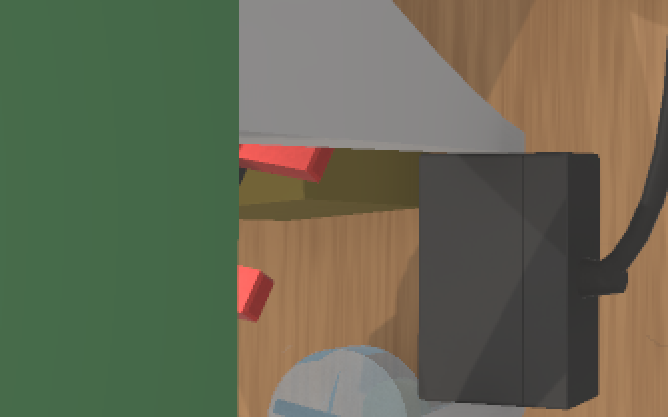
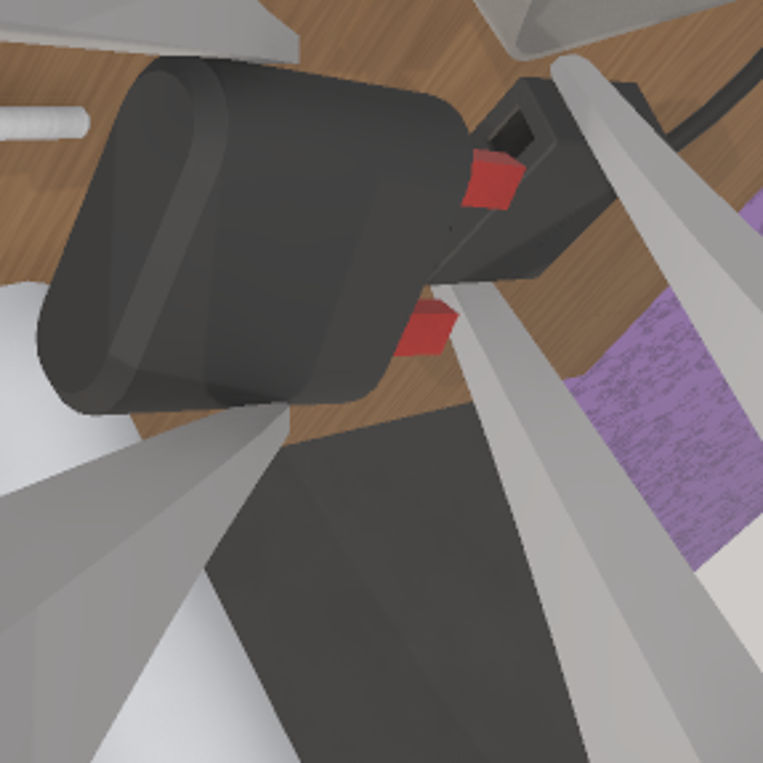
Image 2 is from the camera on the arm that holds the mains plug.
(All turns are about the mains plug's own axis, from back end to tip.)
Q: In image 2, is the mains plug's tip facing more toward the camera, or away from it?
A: away

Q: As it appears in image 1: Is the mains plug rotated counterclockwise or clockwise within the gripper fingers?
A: counterclockwise

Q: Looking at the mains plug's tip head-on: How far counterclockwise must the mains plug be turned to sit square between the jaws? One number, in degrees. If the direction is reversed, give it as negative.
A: -25

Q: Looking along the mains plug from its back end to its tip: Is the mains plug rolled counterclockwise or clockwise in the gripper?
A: clockwise

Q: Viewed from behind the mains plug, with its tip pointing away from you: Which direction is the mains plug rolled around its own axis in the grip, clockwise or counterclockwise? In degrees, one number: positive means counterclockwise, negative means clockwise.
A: -25
